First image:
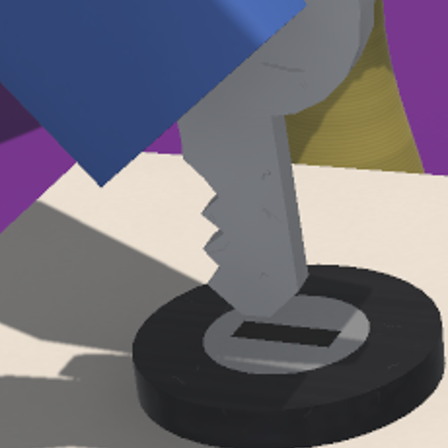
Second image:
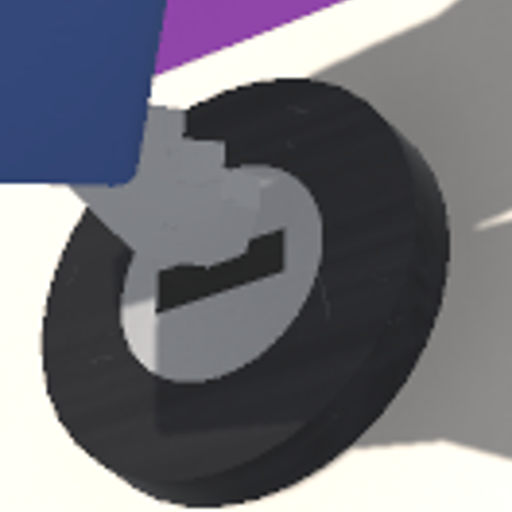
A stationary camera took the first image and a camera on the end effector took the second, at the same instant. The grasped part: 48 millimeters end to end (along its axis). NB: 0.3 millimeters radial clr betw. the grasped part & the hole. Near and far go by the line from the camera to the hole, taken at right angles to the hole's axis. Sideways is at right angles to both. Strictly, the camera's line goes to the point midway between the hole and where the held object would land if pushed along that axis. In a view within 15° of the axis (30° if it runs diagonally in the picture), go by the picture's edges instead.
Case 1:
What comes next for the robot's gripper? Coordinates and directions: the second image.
Tilt the grasped part's back end 4.0° toward the bottom of the picture and 4.4° nearer to the camera, pivoting on its tip. Shift the grasped part 2 mm toward the bottom of the picture and 1 mm further from the camera. Then slide it straight in.
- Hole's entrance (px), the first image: (286, 334)
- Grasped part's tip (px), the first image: (261, 308)
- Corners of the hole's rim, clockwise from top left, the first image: (244, 320), (342, 331), (328, 347), (230, 337)
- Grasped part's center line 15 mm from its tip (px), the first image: (236, 161)
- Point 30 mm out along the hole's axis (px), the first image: (252, 14)
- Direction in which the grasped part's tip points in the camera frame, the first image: [0.17, 0.78, 0.61]
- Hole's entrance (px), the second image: (219, 271)
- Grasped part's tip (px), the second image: (227, 243)
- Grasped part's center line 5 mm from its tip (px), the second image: (181, 197)
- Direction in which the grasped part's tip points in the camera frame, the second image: [0.60, 0.59, 0.54]
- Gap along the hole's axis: 2 mm
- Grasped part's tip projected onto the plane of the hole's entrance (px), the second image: (249, 261)
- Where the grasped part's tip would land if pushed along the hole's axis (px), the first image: (263, 331)

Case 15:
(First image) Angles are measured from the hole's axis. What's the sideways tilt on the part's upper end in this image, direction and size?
Left, 2.7°

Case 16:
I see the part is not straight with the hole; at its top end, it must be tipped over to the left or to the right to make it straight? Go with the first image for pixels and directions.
It must be tipped to the right.

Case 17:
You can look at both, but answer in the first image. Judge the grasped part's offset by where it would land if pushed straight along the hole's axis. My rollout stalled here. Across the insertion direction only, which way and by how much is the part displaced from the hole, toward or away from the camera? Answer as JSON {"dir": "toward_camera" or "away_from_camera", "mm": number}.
{"dir": "away_from_camera", "mm": 1}

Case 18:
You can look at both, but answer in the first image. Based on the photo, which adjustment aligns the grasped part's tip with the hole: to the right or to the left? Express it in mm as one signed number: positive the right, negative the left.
2

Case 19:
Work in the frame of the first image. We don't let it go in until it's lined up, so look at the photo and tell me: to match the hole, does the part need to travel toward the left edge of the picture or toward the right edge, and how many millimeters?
Toward the right edge, 2 mm
